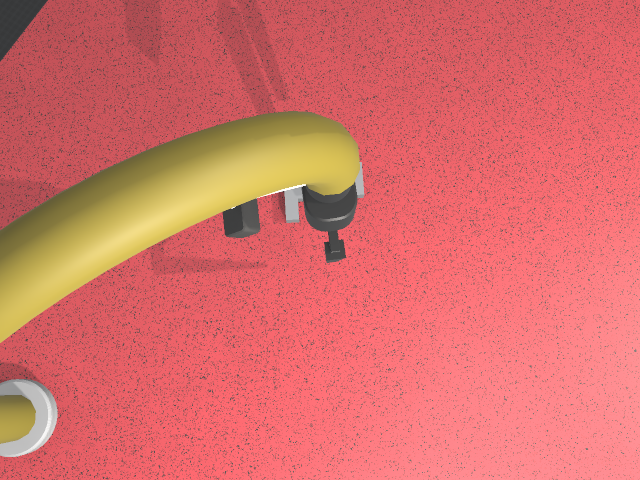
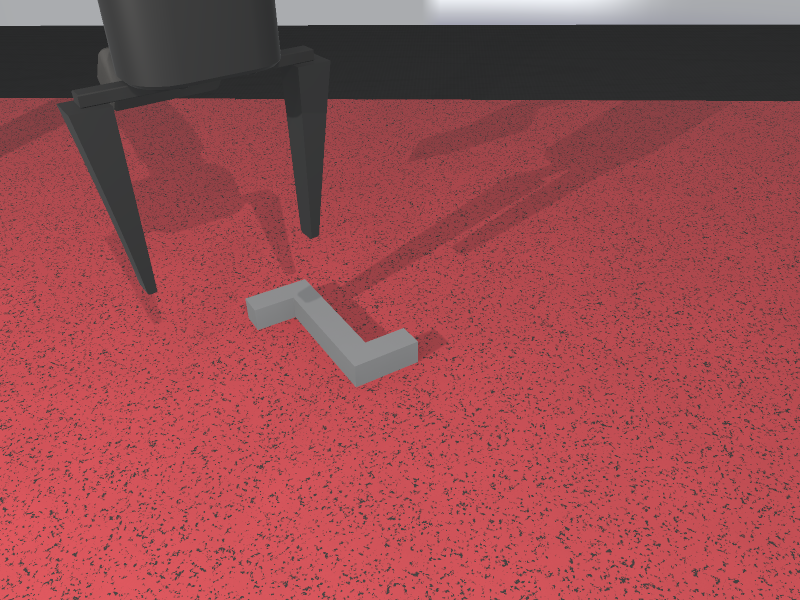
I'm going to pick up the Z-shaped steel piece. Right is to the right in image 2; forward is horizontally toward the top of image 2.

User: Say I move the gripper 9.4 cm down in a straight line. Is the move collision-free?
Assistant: No
